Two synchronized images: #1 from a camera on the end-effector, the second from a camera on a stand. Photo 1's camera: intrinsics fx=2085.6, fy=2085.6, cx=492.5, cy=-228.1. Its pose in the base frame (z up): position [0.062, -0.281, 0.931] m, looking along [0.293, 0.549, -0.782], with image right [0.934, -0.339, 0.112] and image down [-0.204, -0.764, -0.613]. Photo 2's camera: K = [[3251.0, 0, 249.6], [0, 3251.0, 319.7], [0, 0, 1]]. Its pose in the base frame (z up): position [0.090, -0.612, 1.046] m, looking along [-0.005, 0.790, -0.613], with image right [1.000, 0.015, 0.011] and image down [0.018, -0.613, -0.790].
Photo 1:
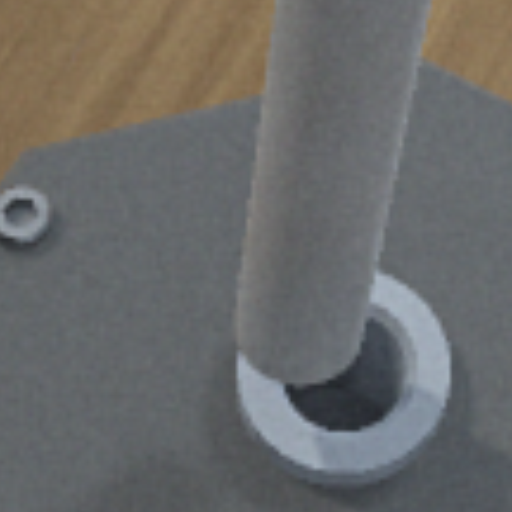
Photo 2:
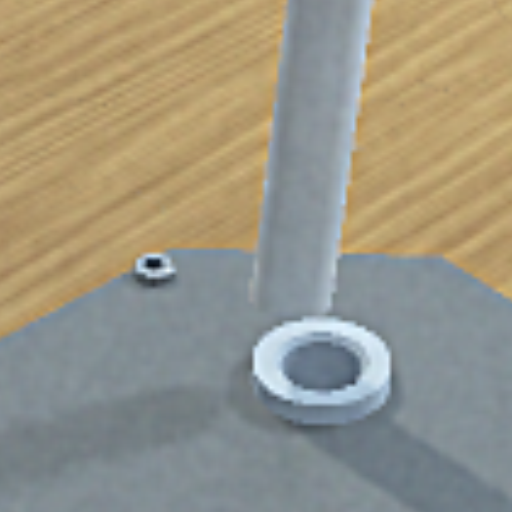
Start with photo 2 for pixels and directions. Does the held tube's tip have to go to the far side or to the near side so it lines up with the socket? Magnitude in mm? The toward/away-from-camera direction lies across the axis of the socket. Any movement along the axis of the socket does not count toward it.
Near side, 0.8 mm

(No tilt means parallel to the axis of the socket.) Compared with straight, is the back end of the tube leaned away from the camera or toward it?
Away from the camera

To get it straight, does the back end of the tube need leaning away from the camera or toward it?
Toward the camera

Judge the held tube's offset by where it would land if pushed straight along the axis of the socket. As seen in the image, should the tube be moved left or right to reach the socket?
Right

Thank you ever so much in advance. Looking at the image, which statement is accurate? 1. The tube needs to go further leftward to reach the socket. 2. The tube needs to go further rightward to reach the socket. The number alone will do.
2

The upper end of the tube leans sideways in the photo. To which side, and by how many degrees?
Right, 5°

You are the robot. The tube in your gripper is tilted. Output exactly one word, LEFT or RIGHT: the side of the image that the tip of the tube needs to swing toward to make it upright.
RIGHT
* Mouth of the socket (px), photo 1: (344, 366)
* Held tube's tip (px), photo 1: (298, 327)
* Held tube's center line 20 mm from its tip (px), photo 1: (318, 211)
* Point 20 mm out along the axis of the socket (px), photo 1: (356, 286)
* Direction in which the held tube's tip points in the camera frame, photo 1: [-0.15, 0.72, 0.68]
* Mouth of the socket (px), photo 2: (321, 361)
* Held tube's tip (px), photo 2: (290, 299)
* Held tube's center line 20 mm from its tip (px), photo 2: (305, 189)
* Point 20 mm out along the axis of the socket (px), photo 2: (325, 261)
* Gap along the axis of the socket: 11.7 mm
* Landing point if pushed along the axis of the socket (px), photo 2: (289, 357)
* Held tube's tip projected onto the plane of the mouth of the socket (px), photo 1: (294, 372)

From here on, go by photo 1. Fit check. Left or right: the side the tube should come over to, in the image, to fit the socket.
Right

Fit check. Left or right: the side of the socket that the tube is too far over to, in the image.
Left

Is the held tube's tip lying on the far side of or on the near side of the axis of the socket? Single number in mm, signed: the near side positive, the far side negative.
1.2

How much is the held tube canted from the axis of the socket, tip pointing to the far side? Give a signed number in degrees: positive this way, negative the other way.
-9

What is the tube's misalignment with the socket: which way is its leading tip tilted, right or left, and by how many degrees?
Left, 2 degrees

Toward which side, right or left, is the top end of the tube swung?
right
